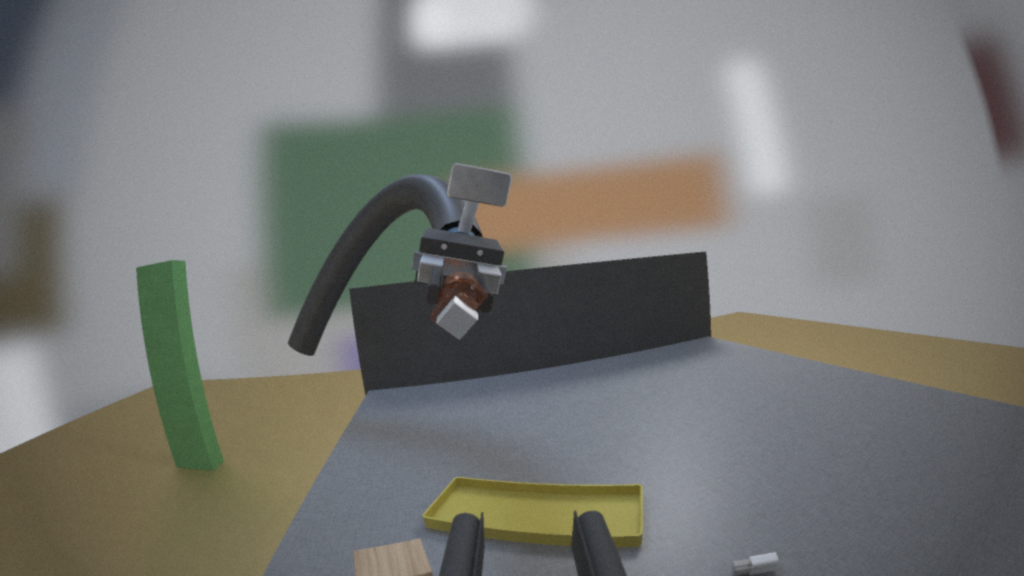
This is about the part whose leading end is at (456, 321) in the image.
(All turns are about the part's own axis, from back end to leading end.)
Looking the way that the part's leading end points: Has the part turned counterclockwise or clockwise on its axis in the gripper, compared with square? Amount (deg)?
29.0° counterclockwise
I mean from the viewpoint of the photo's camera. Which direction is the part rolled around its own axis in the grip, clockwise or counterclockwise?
clockwise
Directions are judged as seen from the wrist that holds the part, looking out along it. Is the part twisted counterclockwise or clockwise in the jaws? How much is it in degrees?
29.0° counterclockwise
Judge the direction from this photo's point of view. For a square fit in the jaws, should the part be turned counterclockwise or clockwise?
counterclockwise
